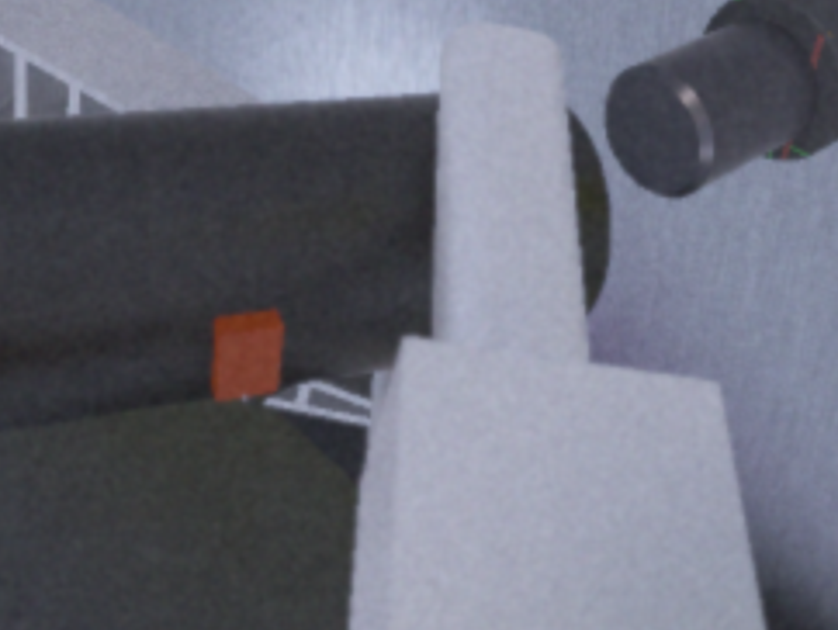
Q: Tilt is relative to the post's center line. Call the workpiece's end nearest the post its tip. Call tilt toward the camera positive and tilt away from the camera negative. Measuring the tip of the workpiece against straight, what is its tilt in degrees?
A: +10°
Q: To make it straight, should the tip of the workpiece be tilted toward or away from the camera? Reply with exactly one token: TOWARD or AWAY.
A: AWAY
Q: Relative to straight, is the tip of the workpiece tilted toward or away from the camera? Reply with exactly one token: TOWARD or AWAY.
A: TOWARD
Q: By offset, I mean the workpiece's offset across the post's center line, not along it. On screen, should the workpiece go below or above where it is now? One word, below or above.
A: above
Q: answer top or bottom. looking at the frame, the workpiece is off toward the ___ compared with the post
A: bottom
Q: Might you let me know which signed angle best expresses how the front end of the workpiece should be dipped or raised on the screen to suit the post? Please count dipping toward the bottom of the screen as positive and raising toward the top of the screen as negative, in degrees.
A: -18°
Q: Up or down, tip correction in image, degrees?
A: Up 18°
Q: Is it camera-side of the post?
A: Yes.
